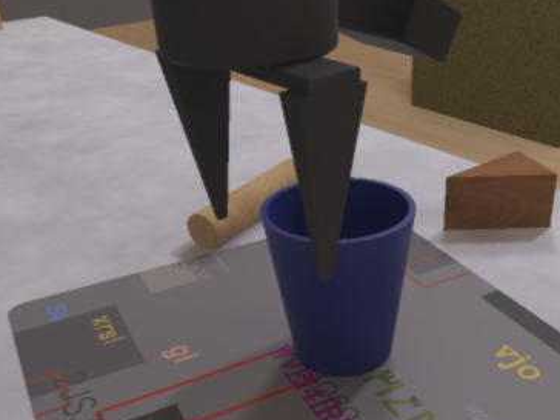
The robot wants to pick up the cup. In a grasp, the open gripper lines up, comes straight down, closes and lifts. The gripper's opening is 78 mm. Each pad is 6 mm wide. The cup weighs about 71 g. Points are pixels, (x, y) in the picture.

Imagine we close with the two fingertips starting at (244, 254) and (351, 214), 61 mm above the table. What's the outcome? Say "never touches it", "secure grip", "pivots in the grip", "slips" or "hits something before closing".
slips
